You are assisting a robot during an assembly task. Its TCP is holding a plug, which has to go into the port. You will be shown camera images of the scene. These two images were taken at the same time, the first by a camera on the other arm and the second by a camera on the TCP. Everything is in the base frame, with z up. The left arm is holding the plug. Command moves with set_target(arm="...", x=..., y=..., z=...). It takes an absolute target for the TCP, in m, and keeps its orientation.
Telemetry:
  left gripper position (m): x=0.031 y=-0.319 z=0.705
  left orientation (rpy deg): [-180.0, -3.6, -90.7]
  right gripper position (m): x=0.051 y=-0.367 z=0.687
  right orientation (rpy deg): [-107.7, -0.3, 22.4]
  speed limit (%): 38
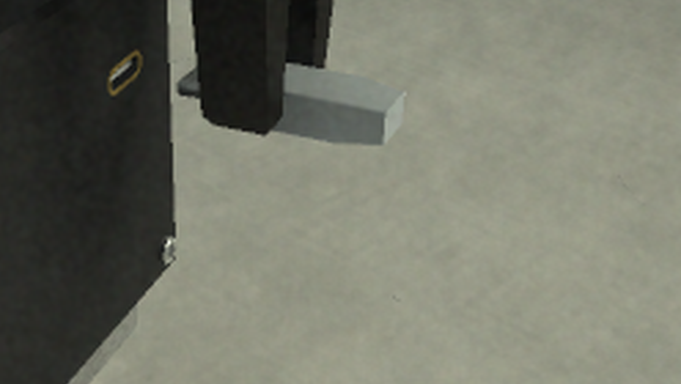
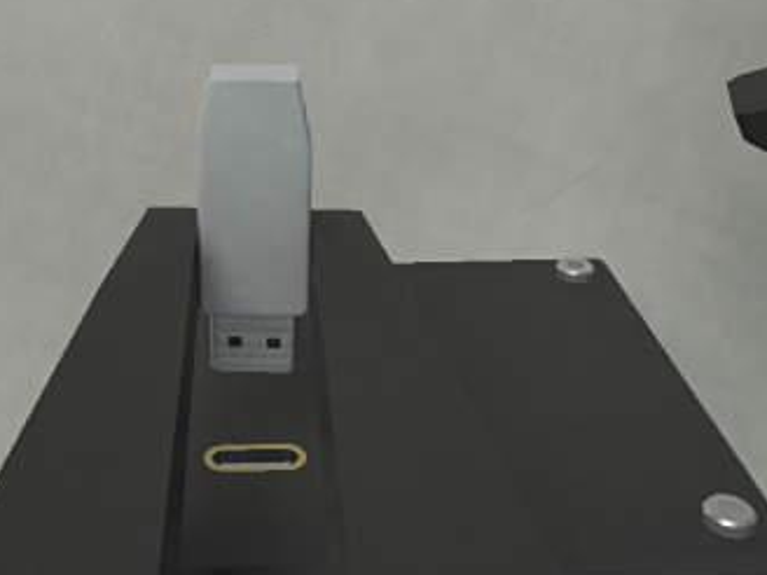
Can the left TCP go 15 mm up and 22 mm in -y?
set_target(arm="left", x=0.031, y=-0.341, z=0.720)
